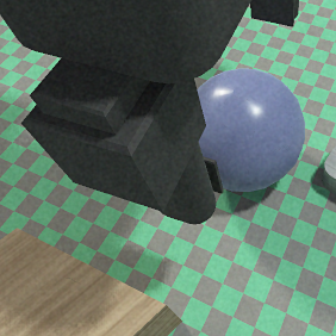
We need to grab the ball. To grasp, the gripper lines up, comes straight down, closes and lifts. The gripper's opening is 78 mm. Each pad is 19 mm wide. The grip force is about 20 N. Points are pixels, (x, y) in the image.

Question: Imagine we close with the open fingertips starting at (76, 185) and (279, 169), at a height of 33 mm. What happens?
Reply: A finger hits the ball on the way in.
